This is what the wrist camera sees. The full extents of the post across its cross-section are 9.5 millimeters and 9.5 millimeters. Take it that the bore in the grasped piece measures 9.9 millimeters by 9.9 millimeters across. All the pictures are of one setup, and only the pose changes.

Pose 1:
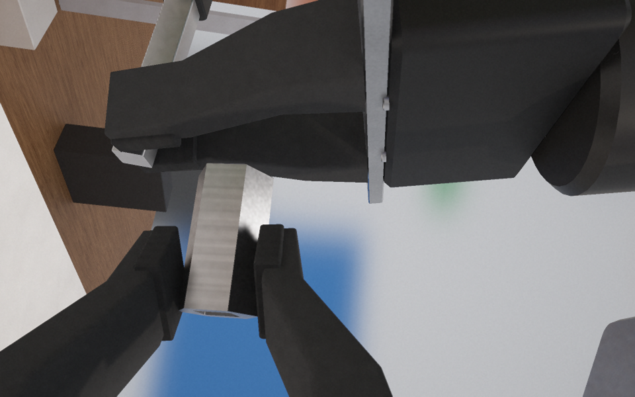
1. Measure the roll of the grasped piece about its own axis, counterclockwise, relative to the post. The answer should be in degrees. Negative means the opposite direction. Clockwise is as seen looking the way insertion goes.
7
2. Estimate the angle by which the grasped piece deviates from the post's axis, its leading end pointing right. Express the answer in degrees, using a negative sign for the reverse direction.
-6
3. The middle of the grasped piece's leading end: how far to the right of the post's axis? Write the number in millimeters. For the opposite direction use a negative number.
29.0
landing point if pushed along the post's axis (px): (237, 171)
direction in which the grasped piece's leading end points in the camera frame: [0.08, -0.95, 0.32]

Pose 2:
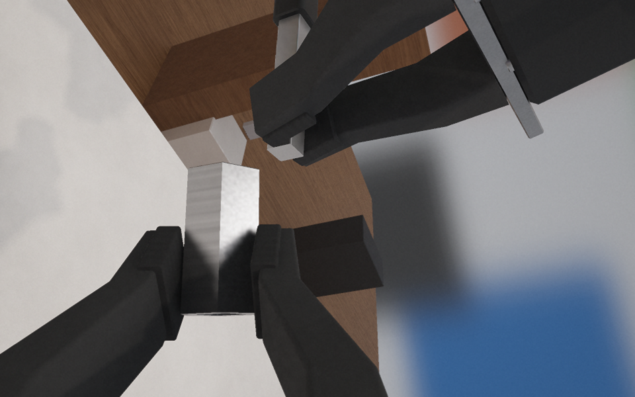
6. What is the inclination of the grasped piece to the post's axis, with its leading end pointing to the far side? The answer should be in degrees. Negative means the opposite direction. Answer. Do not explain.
-8
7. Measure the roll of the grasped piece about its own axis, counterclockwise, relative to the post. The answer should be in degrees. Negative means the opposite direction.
-3
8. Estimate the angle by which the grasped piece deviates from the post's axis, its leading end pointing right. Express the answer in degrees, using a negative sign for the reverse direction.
-5
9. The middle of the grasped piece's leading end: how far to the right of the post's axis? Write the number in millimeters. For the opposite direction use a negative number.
-17.6
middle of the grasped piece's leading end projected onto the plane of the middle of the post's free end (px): (233, 110)
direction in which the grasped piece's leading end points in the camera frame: [-0.02, -0.96, 0.27]
